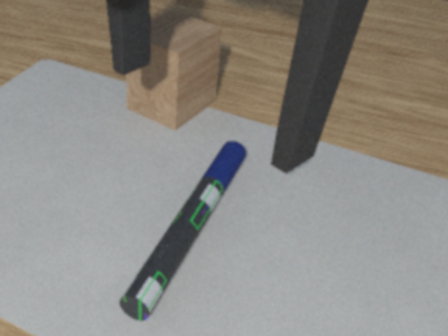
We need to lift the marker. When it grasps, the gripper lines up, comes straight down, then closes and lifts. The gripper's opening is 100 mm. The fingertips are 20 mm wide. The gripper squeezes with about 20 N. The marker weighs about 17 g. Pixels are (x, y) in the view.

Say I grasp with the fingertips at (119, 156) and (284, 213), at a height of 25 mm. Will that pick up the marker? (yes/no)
no
